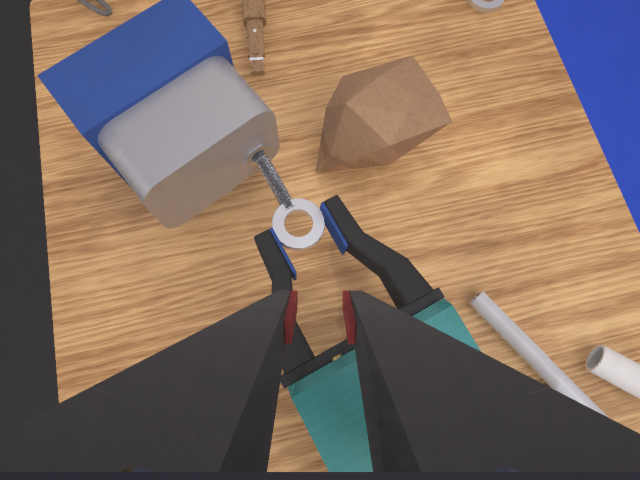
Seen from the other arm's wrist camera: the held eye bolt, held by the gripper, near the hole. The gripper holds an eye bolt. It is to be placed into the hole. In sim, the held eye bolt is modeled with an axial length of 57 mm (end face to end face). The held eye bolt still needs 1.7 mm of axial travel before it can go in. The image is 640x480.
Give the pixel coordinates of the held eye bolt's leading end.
x=262, y=159

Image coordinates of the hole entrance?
x=258, y=156

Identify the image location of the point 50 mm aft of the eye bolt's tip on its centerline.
x=305, y=236

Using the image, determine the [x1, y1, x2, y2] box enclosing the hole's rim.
[251, 149, 264, 162]

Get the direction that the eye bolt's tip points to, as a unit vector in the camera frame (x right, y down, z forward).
[-0.48, -0.85, 0.20]

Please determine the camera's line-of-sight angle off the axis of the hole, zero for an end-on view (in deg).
65°

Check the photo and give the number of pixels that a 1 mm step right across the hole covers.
1.8

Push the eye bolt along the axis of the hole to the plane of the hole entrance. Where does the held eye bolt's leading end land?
x=260, y=157

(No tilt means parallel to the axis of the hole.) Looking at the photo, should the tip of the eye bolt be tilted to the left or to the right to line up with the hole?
To the left.
